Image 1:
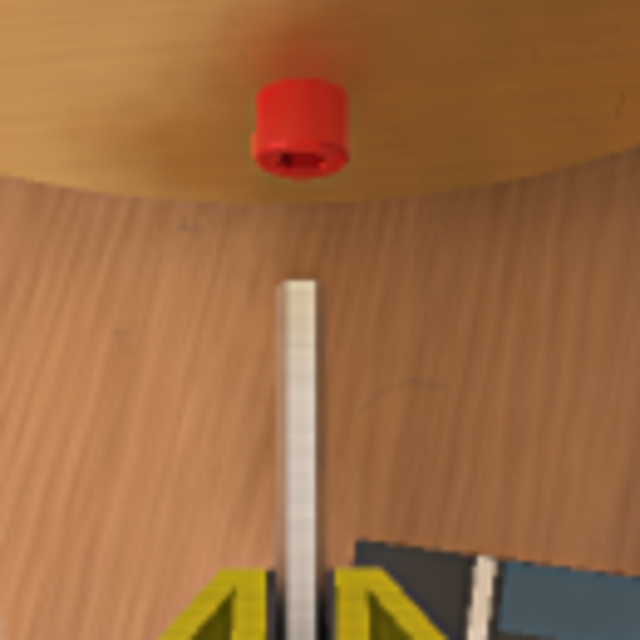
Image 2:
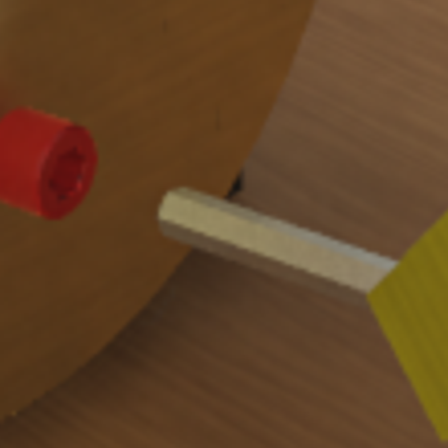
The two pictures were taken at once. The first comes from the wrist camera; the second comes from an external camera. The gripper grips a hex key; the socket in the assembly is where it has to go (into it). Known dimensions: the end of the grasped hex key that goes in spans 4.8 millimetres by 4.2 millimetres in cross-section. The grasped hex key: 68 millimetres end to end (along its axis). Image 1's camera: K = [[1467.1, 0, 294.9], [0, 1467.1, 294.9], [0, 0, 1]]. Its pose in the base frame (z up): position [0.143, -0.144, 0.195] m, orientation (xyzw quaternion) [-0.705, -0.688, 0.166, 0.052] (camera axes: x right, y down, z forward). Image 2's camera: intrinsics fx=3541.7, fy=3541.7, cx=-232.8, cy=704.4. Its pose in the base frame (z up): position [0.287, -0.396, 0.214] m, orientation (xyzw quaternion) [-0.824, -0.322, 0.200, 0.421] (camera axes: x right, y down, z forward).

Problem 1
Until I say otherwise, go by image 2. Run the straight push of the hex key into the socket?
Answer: No. Turn the hex key 9 deg counterclockwise, as seen from its tail end. Then slide it straight in.
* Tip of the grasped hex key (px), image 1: [301, 284]
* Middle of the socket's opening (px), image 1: [302, 162]
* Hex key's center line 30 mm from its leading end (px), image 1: [301, 605]
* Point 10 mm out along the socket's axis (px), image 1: [301, 259]
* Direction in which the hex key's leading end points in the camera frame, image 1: [0.00, -0.95, 0.31]
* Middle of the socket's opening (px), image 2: [68, 173]
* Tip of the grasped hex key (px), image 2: [171, 210]
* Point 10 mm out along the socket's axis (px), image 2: [150, 203]
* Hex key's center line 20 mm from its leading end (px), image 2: [345, 272]
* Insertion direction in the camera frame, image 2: [-0.71, -0.36, 0.60]
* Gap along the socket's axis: 13 mm
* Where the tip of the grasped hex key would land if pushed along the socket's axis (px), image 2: [67, 173]
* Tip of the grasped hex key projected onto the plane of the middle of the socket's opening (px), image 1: [301, 162]
